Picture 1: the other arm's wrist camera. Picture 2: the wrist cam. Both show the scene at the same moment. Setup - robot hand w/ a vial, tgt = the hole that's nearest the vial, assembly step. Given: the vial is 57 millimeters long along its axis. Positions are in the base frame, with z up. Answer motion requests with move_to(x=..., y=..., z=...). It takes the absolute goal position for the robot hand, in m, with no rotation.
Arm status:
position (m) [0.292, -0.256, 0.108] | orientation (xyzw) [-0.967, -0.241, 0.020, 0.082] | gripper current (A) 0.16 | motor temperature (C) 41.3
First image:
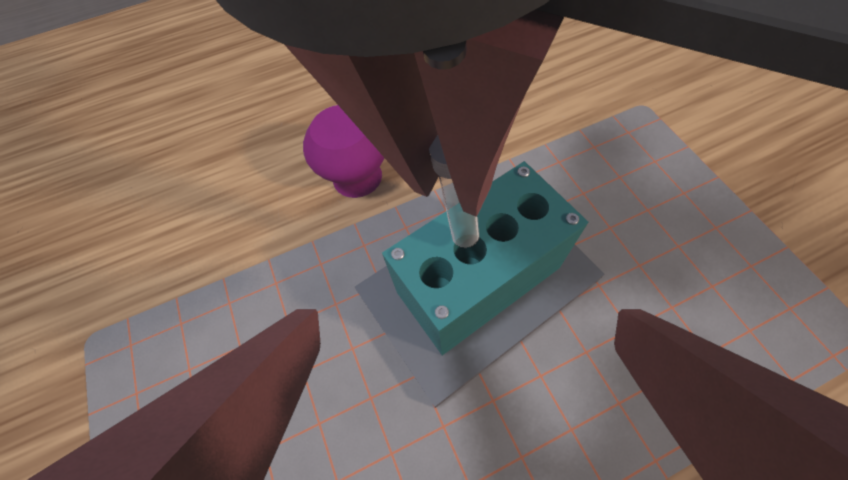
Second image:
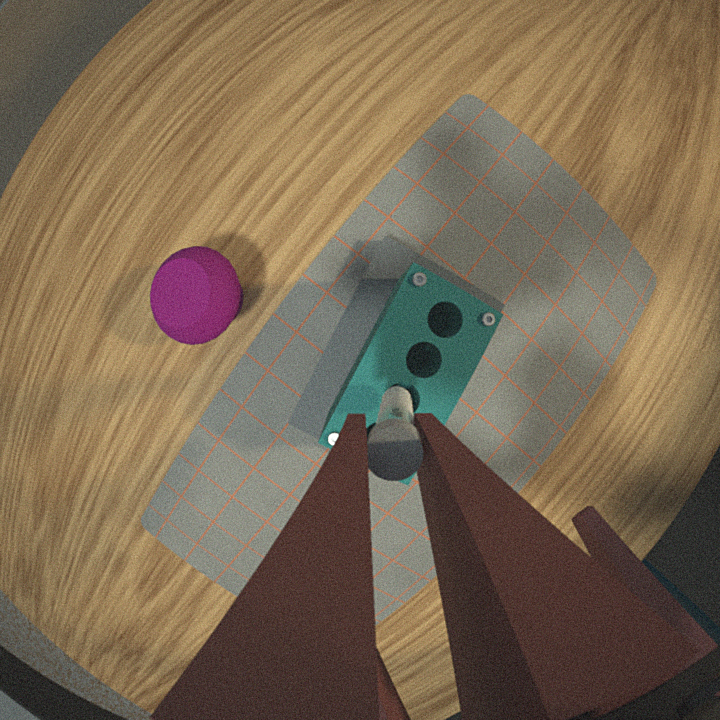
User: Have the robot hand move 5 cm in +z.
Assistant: move_to(x=0.292, y=-0.256, z=0.158)
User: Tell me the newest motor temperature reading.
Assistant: 41.3 C
